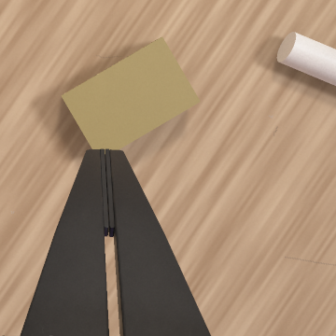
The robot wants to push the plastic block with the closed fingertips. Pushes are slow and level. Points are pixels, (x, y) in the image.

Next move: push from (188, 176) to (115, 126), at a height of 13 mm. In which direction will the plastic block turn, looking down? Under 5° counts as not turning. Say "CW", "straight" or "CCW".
CW

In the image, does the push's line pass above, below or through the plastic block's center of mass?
Below it

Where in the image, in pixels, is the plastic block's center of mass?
(128, 98)
